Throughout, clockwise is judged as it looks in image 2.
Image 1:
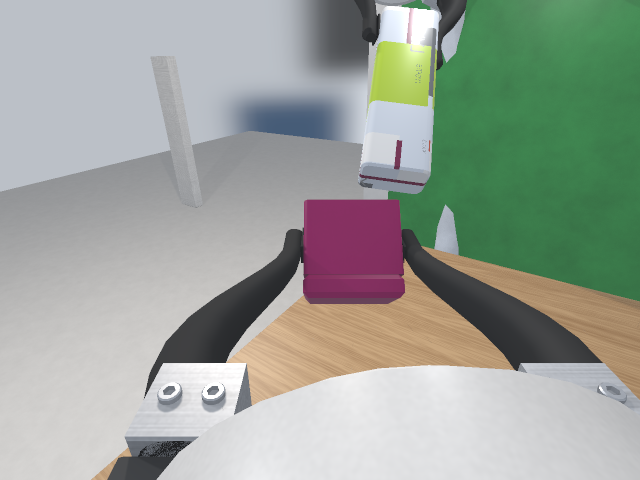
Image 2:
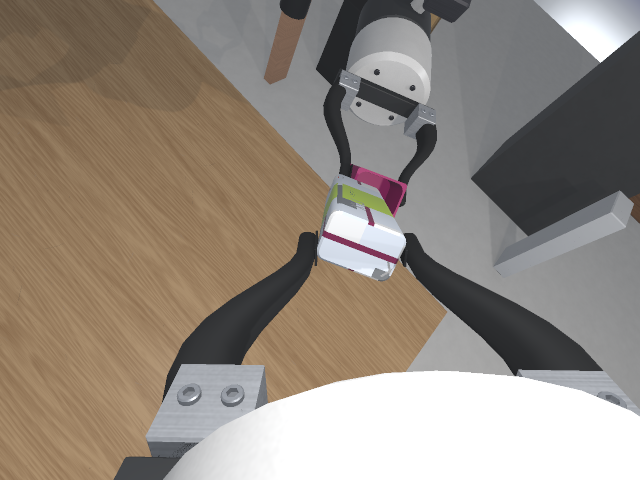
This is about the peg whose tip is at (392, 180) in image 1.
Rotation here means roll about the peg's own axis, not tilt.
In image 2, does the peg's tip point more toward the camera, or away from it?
away
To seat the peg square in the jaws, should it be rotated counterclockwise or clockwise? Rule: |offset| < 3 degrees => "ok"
counterclockwise
